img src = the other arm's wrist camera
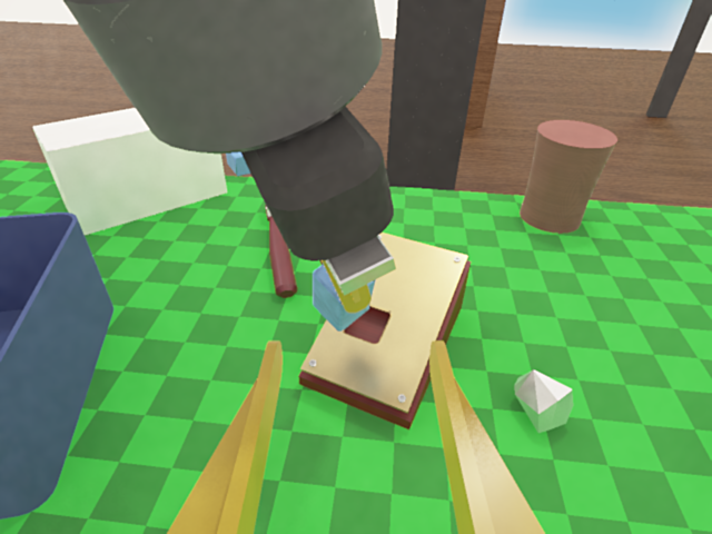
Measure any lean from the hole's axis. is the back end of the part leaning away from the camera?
no
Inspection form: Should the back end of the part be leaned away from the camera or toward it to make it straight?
The back end should be leaned 8° away from the camera.
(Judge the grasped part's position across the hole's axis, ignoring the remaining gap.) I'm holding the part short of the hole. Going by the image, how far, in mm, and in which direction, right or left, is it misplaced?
12.4 mm, left
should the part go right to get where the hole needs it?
yes
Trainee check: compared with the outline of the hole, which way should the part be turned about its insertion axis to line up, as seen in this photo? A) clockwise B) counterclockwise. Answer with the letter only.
B
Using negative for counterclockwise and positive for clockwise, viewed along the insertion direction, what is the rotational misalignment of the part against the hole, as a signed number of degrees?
+23°
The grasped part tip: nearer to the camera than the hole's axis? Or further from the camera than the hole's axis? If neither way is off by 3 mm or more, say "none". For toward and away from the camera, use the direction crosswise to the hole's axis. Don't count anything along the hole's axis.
Nearer
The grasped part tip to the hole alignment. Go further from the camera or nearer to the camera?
Further
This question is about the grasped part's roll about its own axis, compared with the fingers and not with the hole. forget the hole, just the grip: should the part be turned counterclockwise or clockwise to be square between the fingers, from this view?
clockwise
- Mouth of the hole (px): [367, 321]
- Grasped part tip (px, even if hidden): [340, 306]
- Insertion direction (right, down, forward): [0.12, 0.58, 0.81]
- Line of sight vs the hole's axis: 29°
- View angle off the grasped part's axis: 25°
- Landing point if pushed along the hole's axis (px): [350, 340]
